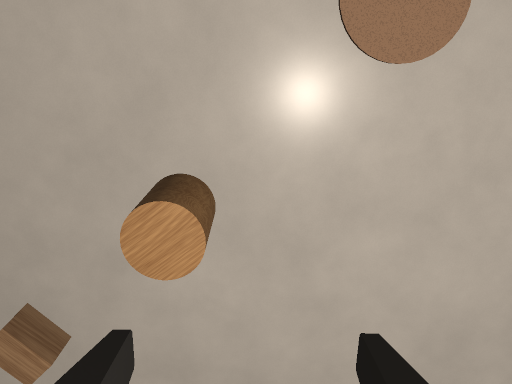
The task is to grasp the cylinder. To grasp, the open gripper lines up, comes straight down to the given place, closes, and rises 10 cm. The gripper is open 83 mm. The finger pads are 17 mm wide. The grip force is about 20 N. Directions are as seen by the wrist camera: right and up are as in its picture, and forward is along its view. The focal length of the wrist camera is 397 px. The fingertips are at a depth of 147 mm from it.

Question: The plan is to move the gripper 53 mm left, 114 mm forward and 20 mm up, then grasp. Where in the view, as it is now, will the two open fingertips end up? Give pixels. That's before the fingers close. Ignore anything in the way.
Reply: (105, 248) and (232, 250)

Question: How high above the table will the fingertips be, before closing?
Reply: 44 mm

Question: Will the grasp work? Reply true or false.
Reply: true
